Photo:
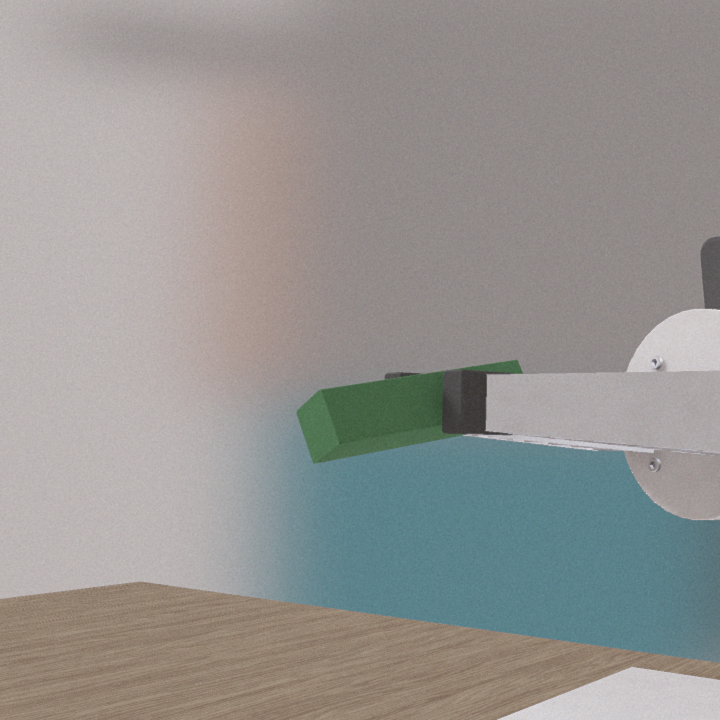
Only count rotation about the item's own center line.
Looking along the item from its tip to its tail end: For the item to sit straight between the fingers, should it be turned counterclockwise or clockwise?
clockwise
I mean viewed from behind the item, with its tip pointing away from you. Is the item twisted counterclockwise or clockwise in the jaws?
clockwise
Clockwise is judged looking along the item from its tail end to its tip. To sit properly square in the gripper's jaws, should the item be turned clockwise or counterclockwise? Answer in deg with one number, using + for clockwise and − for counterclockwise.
-23
